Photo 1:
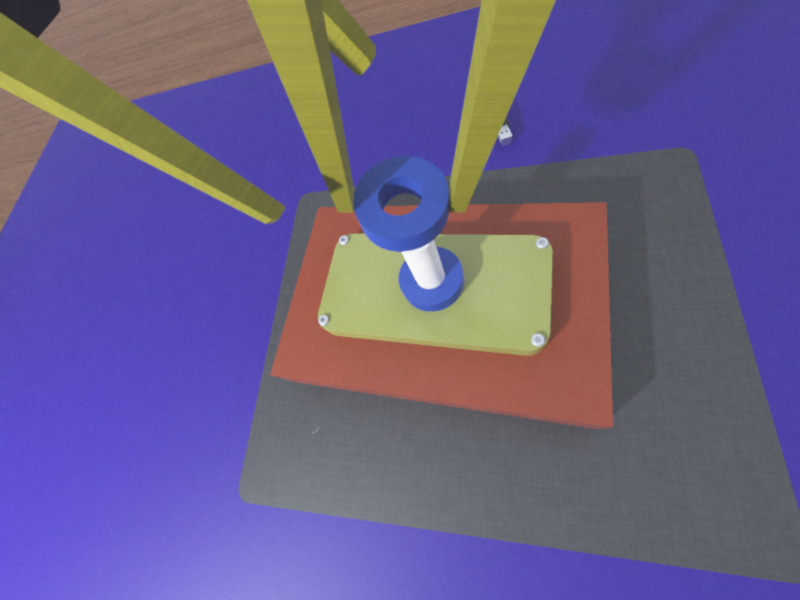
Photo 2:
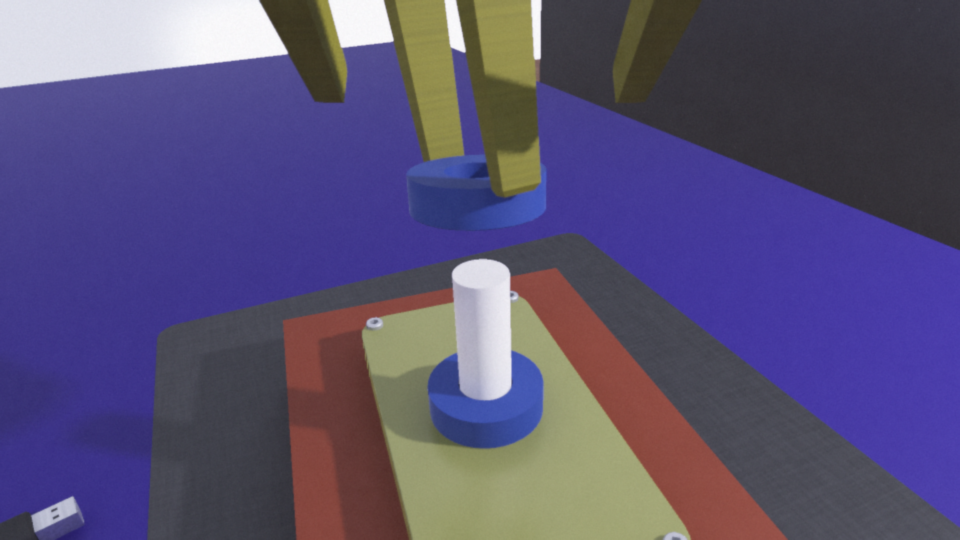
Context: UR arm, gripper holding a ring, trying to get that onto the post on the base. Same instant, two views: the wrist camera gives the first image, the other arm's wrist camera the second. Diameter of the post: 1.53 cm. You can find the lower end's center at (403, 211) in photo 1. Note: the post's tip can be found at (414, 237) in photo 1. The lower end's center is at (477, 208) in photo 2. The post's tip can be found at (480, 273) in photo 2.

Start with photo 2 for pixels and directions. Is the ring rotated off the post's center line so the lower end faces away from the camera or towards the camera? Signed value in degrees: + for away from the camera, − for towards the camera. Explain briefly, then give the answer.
Lower end at (477, 208)
10 mm back along its center line: (476, 169)
If it were straight, that would be at (476, 171)
The difference has a component of 1.8 px away from the camera
At about 1.47 px/mm, that's 1.8 / 1.47 = 1.2 mm
Its tail end leans asin(1.2 / 10) = 7° that way, so its lower end points towards the camera
=> -7
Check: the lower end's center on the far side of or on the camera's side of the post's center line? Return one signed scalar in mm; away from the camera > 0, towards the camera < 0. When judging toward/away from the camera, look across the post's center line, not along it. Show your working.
Photo 2: lower end at (477, 208), post at (480, 273)
Photo 1: lower end at (403, 211), post at (414, 237)
Let g be the gap along the axis, d the offset away from photo 2's camera, and s the offset to the right in photo 2
s ≈ -0.1 mm
In photo 2 it looks 16.4 mm out along the axis: 0.86 g + 0.5 d = 16.4
In photo 1 it looks 10.6 mm out along the axis: 0.57 g - 0.58 d - 0.59 s = 10.6
Solving: g = 18.9 mm, d = 0.4 mm
=> 0.4
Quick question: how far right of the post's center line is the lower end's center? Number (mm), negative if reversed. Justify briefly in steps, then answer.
Lower end at (477, 208), post at (480, 273)
Gap along the axis ≈ 18.9 mm
Pushed straight on, it lands at (480, 273)
Its miss has a component of 0.2 px left
Scale that way ≈ 3.73 px/mm
Offset = 0.2 / 3.73 = 0.1 mm
=> -0.1
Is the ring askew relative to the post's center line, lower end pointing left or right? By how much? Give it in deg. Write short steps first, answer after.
Lower end at (477, 208)
10 mm back along its center line: (476, 169)
If it were straight, that would be at (476, 171)
The difference has a component of 0.2 px right
At about 4.06 px/mm, that's 0.2 / 4.06 = 0.0 mm
Its tail end leans asin(0.0 / 10) = 0° that way
=> 0°
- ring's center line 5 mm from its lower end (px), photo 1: (402, 203)
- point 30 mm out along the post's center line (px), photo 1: (395, 192)
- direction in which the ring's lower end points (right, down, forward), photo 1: [0.15, 0.31, 0.94]
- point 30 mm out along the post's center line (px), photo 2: (476, 167)
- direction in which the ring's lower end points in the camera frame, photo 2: [0.04, 0.92, 0.39]
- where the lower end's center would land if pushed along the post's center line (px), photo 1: (414, 237)
